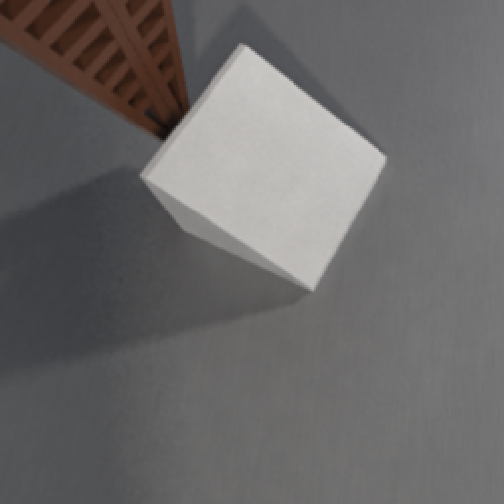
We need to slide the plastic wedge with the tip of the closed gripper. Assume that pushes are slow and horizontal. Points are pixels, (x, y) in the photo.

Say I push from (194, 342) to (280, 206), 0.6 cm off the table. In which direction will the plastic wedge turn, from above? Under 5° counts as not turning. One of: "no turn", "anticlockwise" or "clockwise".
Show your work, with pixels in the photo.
In the photo, it goes mostly up.
The center of mass is at (261, 168). Projected to the push's height, it's at (266, 177).
The push's line passes right of the center of mass.
Pushing up, right of the center of mass, turns it counterclockwise.
Answer: anticlockwise
